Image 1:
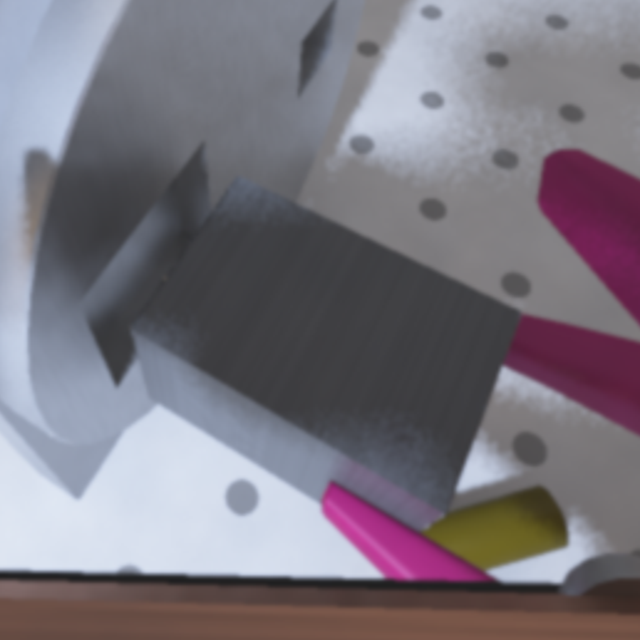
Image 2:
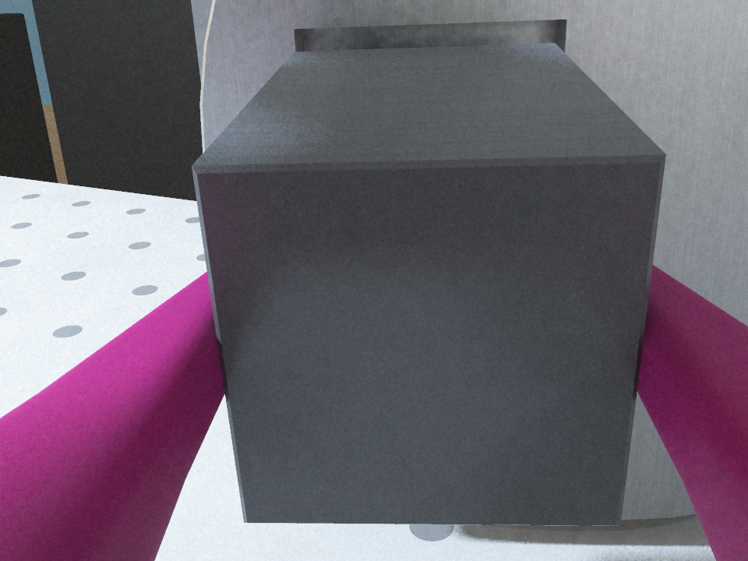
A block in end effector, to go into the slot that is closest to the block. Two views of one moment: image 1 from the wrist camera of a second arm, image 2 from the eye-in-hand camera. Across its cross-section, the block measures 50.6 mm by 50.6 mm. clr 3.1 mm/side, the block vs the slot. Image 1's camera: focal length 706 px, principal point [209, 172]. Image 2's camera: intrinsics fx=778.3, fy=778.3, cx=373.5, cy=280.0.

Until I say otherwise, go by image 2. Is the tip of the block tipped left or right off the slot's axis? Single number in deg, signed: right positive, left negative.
0.0
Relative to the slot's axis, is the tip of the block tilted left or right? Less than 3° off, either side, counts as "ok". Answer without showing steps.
ok
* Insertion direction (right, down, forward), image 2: [0.06, -0.39, 0.92]
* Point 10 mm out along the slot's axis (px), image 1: [188, 285]
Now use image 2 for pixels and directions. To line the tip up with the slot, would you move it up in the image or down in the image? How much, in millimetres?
0 mm
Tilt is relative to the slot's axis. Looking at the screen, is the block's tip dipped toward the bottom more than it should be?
No
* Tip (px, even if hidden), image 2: [424, 171]
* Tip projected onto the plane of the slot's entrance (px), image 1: [156, 272]
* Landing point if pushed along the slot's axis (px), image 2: [424, 158]
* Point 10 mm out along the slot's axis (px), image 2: [430, 169]
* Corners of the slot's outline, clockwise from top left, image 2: [293, 29], [566, 19], [553, 274], [312, 277]
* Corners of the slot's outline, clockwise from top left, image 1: [204, 138], [214, 245], [116, 389], [78, 304]
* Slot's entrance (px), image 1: [158, 269]
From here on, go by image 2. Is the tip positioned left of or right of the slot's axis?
Left
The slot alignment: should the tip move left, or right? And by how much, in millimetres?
1 mm right
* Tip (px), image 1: [189, 290]
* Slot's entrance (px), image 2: [430, 157]
